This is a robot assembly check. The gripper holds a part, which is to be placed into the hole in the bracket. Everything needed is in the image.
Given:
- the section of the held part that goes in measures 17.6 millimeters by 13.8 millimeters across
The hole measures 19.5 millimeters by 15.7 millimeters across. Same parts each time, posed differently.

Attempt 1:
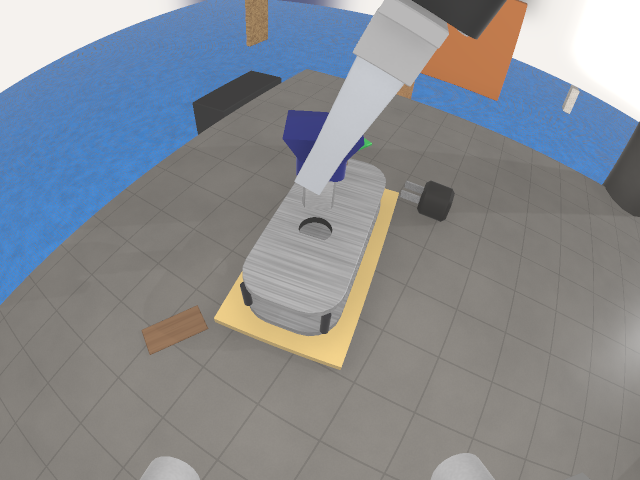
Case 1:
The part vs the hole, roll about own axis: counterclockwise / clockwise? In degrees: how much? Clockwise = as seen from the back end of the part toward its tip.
18.2° counterclockwise

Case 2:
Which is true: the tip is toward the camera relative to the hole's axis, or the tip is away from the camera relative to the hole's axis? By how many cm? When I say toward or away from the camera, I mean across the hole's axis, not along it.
0.82 cm away

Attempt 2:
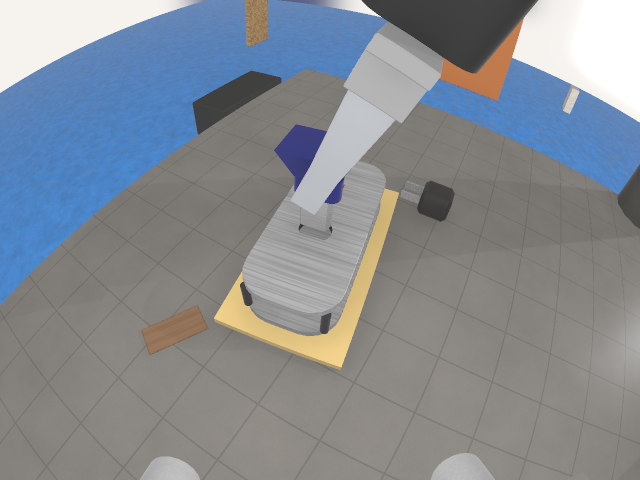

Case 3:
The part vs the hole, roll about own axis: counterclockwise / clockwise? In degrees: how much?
0.0°

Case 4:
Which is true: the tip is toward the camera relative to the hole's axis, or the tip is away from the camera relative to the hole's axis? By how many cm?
0.00 cm

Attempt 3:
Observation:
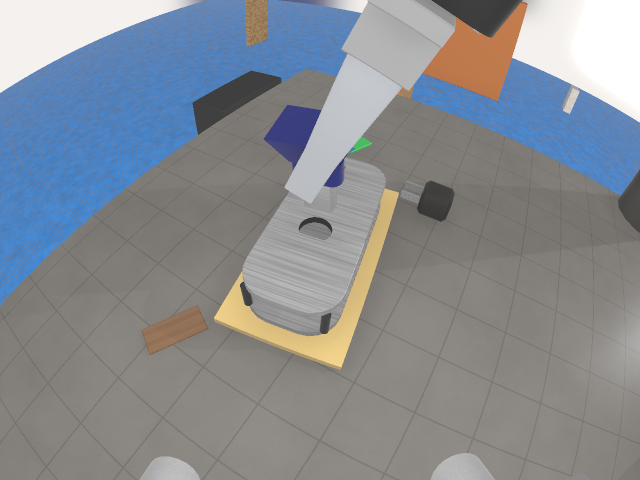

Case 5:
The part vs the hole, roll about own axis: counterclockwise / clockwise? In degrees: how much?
0.2° counterclockwise

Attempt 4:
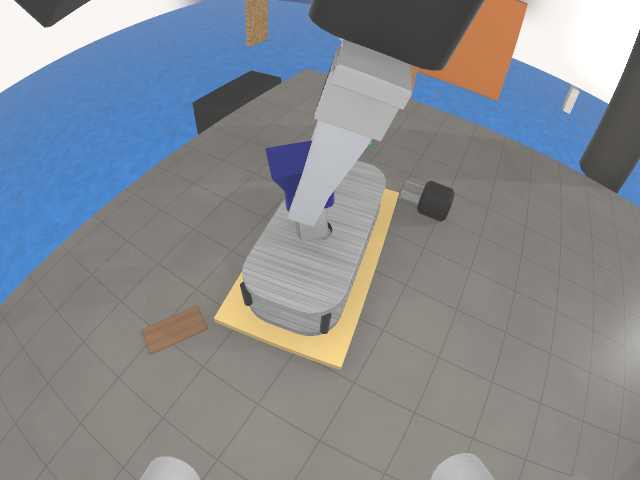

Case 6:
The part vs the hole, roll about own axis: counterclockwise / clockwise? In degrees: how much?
33.4° counterclockwise

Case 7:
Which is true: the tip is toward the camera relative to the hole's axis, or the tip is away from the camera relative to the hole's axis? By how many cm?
0.46 cm toward

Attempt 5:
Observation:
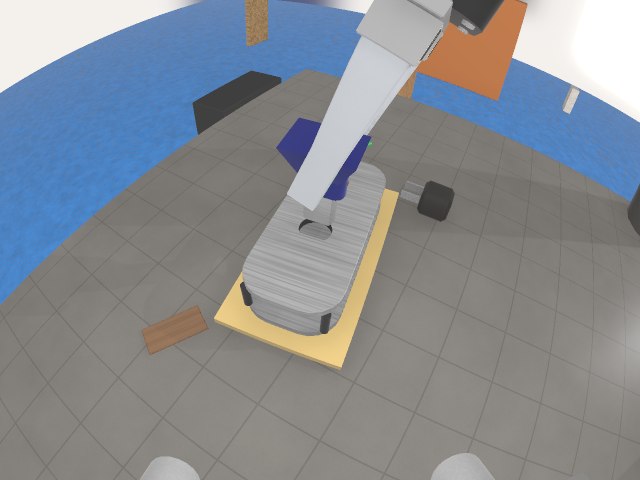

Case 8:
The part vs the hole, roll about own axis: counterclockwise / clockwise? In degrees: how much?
0.3° clockwise

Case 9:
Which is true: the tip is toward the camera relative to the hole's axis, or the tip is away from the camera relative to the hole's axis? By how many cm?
0.05 cm toward

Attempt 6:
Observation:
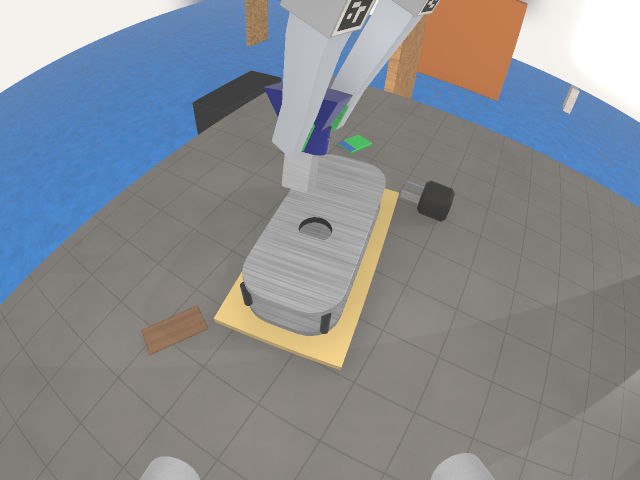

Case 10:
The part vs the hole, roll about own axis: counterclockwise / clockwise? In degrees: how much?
2.7° clockwise

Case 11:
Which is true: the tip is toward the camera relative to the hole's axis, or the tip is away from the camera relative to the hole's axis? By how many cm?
0.48 cm away

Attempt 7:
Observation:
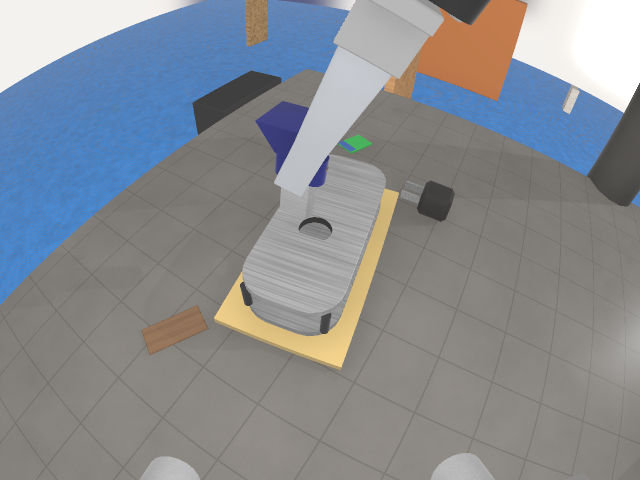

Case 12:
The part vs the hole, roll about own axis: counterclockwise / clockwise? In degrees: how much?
2.9° clockwise

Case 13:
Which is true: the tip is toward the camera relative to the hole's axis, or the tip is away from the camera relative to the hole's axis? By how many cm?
0.52 cm toward

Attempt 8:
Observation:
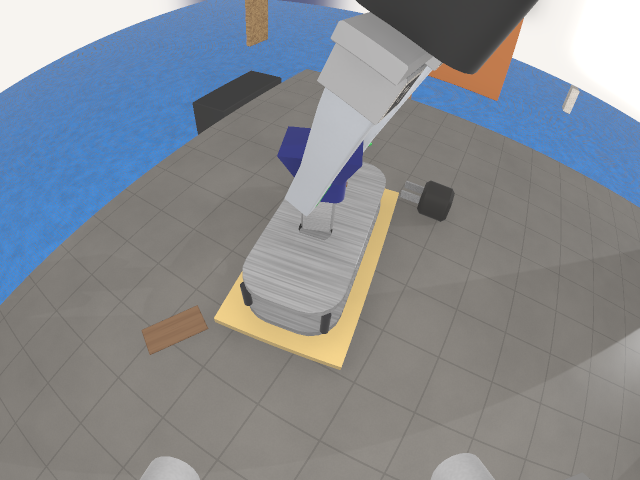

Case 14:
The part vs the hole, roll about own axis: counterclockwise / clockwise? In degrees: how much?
13.0° counterclockwise

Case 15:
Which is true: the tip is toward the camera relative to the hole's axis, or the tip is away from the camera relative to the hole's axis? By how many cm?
0.48 cm toward
